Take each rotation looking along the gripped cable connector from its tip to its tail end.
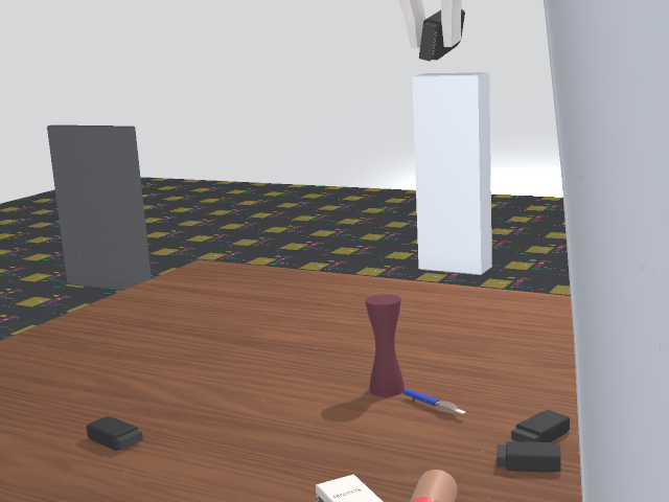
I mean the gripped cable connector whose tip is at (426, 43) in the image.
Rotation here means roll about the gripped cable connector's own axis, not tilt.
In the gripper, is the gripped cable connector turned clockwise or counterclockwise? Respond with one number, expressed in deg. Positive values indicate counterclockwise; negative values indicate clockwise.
-15

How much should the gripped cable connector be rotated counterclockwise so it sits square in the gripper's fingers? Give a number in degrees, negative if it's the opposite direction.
15

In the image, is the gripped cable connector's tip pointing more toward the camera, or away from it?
toward
